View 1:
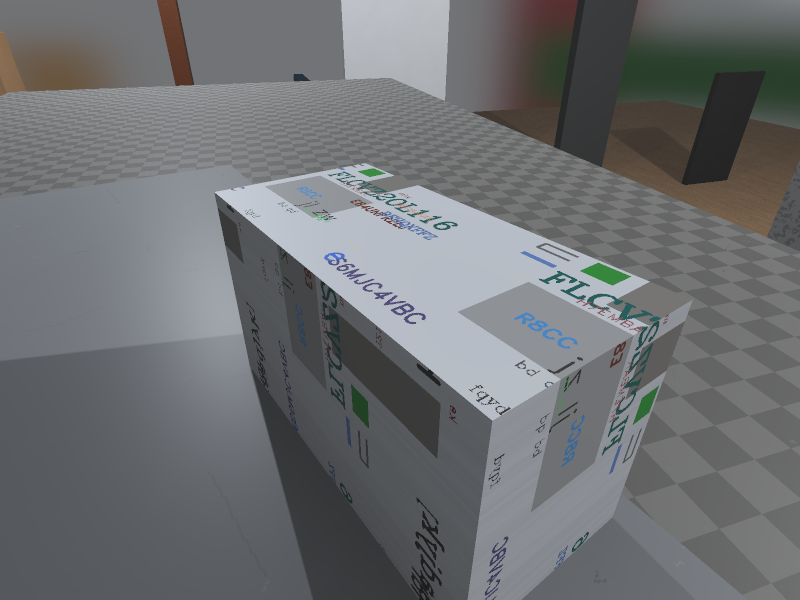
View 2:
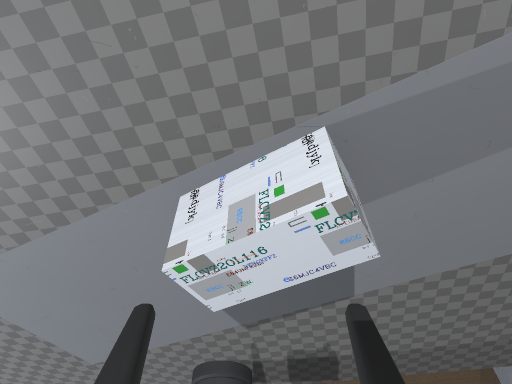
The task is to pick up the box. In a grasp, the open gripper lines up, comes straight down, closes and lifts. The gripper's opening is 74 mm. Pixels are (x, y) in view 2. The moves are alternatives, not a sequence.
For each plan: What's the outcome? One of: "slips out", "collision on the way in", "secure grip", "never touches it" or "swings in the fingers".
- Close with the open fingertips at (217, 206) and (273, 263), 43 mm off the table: secure grip
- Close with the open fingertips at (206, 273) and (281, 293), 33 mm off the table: never touches it
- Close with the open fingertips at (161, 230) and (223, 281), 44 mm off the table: secure grip
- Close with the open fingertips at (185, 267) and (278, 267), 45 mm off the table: slips out
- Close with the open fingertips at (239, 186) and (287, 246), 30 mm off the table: secure grip
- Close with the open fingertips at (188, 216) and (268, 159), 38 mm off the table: collision on the way in
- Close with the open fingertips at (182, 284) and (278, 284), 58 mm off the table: slips out
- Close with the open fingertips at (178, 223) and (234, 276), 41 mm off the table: secure grip
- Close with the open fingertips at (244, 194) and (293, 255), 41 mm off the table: secure grip
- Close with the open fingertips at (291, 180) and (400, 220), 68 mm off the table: slips out
